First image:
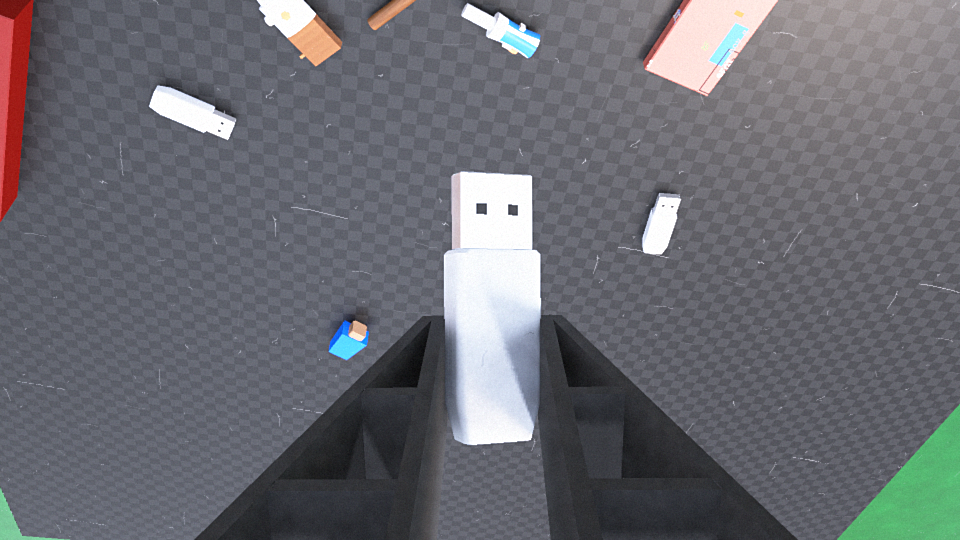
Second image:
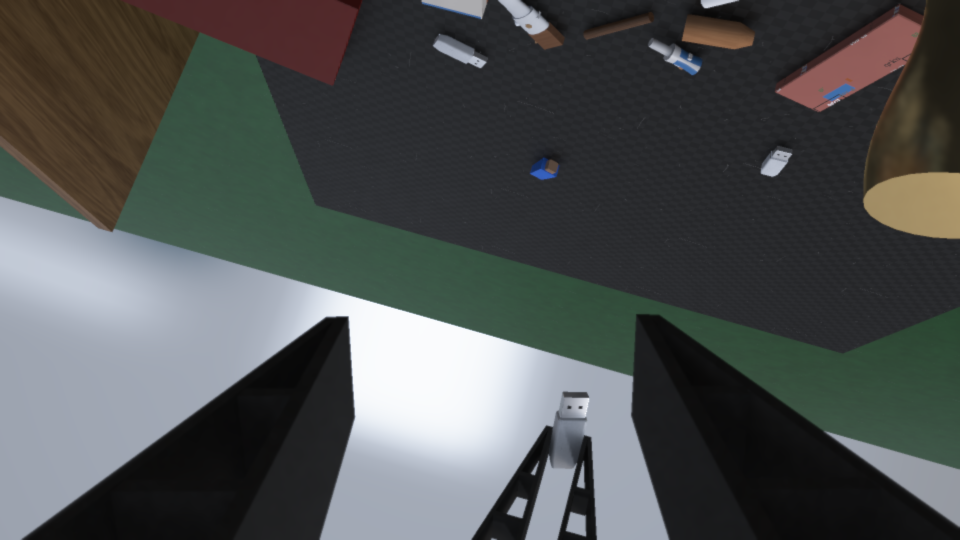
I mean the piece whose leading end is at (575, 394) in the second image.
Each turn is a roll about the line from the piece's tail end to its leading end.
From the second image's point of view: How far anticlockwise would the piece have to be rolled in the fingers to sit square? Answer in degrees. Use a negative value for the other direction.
-23

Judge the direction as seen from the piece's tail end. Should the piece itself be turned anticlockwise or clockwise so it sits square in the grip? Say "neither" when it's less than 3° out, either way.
Anticlockwise

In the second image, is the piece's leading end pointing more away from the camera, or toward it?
Toward

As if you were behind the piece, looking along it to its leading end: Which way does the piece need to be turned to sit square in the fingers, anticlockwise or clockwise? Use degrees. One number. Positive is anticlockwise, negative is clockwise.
23
